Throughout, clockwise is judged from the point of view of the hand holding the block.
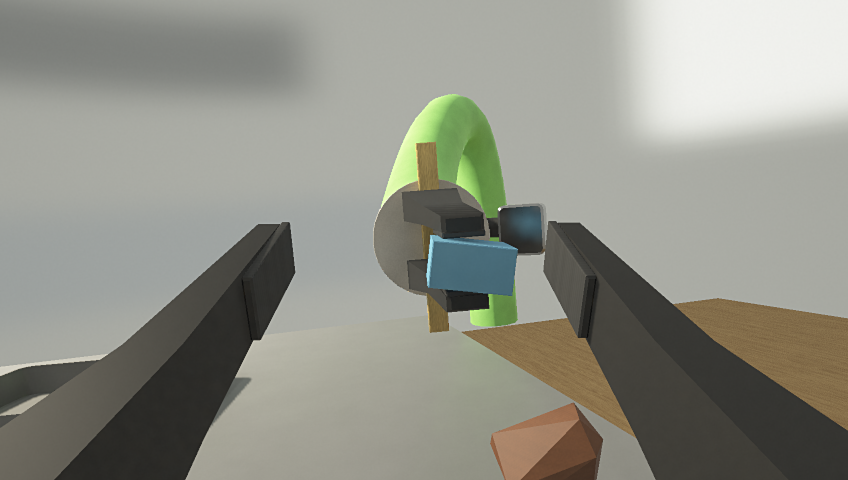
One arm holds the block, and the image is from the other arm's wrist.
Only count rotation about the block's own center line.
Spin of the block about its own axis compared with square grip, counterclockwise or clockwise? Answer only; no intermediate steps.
Counterclockwise

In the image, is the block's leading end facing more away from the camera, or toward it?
Toward
